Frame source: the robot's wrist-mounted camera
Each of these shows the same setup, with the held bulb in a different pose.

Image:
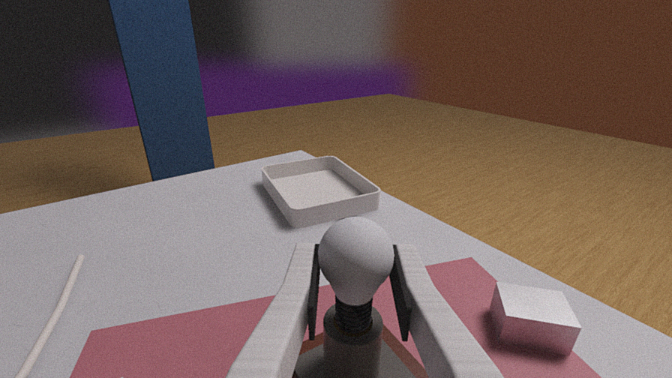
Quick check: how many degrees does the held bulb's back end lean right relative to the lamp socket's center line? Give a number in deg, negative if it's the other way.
0

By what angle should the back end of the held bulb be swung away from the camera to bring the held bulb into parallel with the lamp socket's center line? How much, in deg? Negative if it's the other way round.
0

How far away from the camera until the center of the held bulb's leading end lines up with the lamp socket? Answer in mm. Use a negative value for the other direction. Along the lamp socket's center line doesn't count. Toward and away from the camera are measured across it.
-0.4

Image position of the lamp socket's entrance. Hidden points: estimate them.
(353, 320)

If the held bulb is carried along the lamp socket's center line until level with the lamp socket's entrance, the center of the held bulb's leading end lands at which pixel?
(353, 319)

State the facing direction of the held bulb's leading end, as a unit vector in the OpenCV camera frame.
[-0.01, 0.91, 0.42]

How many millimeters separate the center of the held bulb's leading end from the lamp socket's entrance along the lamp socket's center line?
0.2 mm

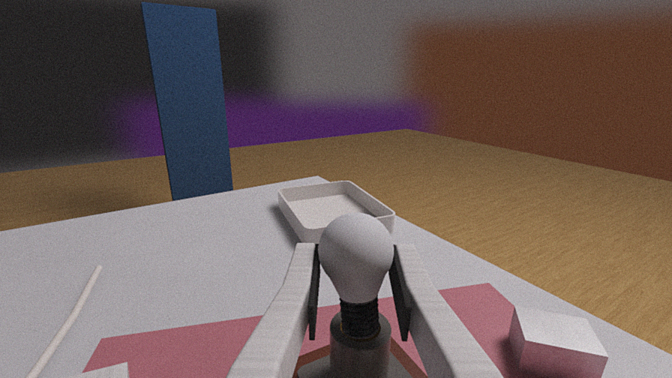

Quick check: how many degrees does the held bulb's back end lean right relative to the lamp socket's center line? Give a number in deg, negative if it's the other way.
-5

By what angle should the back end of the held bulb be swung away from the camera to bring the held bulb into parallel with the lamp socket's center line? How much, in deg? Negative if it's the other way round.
-7

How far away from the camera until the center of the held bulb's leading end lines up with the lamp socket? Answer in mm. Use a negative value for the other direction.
+2.7

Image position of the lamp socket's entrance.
(360, 326)

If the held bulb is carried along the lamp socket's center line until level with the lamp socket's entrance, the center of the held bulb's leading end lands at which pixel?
(360, 330)

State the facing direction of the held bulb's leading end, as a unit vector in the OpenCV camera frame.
[0.07, 0.98, 0.20]

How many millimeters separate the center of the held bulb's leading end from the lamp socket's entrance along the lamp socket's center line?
1.5 mm

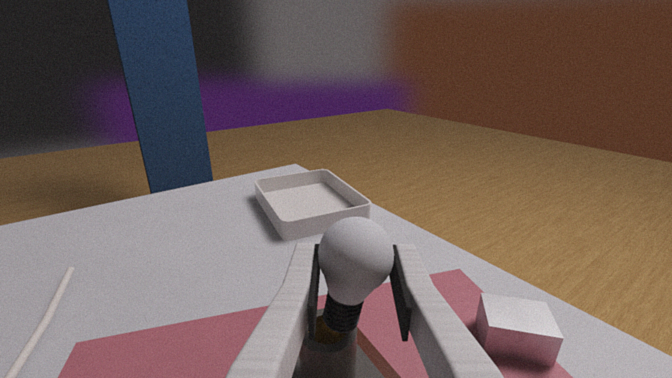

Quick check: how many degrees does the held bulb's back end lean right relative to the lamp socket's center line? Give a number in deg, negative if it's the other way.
+10

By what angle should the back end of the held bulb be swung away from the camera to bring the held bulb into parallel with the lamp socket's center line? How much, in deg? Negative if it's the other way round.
+2

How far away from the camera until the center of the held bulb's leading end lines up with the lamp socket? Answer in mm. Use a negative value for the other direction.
+0.2

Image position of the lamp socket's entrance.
(327, 328)

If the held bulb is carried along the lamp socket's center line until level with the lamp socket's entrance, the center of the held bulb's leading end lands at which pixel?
(340, 328)

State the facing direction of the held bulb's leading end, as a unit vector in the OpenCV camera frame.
[-0.17, 0.90, 0.41]

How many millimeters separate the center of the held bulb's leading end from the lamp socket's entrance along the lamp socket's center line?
5.7 mm

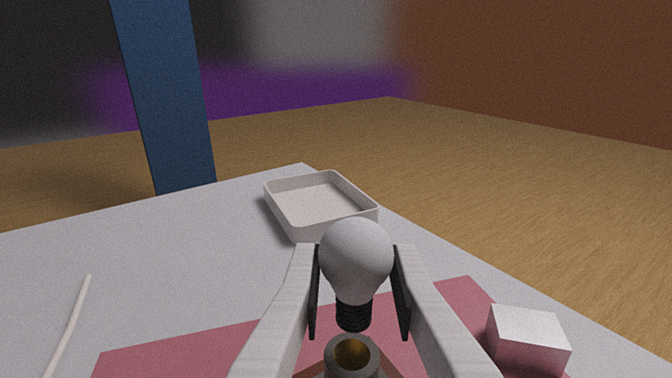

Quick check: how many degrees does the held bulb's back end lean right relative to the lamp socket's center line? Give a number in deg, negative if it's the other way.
0

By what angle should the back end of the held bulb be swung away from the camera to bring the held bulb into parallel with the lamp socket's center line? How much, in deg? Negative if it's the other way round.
0

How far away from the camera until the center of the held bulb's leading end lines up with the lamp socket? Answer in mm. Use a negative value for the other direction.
-0.2

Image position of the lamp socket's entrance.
(351, 353)

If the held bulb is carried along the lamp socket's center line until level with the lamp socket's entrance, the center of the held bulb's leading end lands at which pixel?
(352, 353)

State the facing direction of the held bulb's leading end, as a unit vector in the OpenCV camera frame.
[0.00, 0.91, 0.42]

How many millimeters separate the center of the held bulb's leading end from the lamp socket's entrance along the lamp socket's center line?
22.2 mm

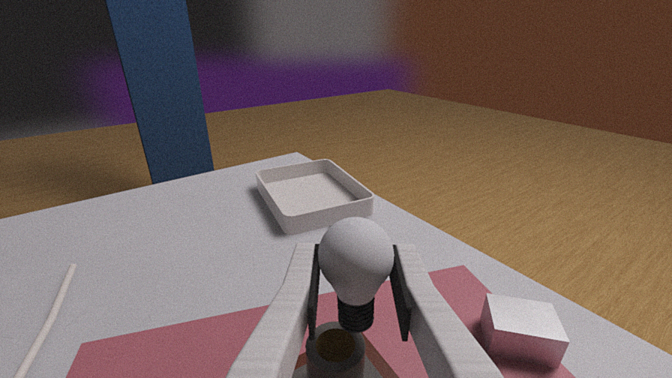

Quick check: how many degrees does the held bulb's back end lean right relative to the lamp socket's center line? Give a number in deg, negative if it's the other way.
-2

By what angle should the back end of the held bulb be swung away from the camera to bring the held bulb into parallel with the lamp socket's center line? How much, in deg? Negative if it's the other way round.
0

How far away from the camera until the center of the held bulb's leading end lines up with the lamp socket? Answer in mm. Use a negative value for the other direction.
-6.0

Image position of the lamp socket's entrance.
(335, 344)

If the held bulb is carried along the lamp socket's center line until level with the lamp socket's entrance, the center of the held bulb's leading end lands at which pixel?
(355, 334)

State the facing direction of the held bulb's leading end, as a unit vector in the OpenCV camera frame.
[0.03, 0.90, 0.43]

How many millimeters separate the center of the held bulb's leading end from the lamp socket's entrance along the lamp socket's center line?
9.8 mm

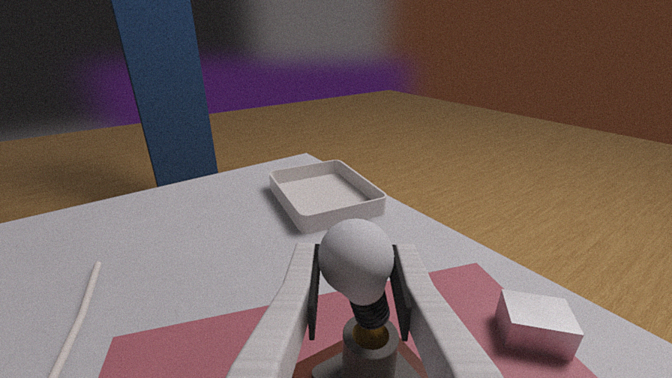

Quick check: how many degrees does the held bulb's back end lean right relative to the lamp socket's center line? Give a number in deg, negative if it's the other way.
-14

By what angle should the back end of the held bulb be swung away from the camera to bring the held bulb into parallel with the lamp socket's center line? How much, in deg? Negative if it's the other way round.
+6

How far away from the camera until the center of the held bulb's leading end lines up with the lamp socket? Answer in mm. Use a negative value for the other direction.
+2.0

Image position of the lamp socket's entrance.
(370, 333)

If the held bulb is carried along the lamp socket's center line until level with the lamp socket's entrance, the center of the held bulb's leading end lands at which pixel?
(371, 337)

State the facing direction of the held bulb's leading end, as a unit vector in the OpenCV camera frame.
[0.25, 0.85, 0.47]

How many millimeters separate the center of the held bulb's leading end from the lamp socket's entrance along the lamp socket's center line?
14.6 mm

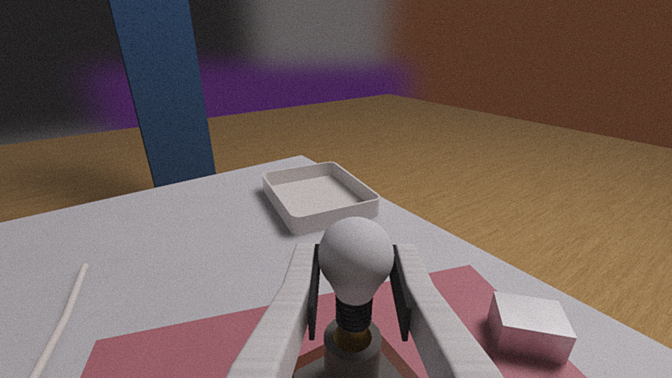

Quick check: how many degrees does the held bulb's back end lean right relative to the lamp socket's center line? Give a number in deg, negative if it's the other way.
0

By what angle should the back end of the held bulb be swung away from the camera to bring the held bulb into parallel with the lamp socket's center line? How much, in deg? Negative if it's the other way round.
0

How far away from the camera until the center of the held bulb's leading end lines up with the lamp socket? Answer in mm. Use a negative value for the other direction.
0.0

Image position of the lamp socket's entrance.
(352, 336)

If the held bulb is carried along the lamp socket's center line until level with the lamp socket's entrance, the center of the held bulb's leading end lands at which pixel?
(352, 336)

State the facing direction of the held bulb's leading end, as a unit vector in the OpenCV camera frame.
[0.00, 0.91, 0.42]

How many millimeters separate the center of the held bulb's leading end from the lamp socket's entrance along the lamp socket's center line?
10.5 mm

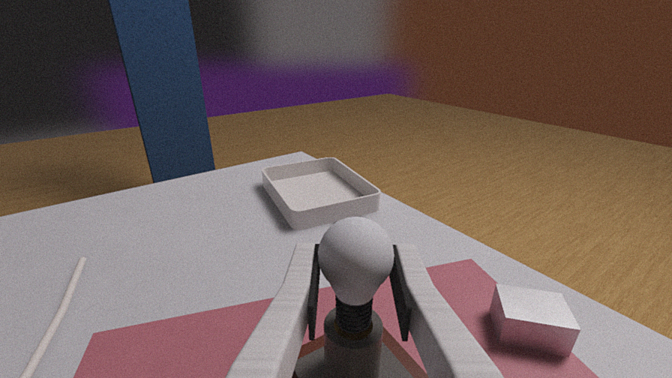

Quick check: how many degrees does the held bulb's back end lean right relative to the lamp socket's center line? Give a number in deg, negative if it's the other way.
0

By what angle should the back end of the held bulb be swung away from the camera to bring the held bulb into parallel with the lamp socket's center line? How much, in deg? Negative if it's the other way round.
0

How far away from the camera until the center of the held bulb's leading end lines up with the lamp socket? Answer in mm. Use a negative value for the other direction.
0.0

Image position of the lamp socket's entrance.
(353, 324)

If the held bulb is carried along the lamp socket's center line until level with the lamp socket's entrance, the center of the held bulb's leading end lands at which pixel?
(353, 324)

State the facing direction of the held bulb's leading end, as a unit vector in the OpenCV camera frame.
[0.00, 0.91, 0.42]

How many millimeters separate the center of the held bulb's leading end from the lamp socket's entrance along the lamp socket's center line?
2.8 mm
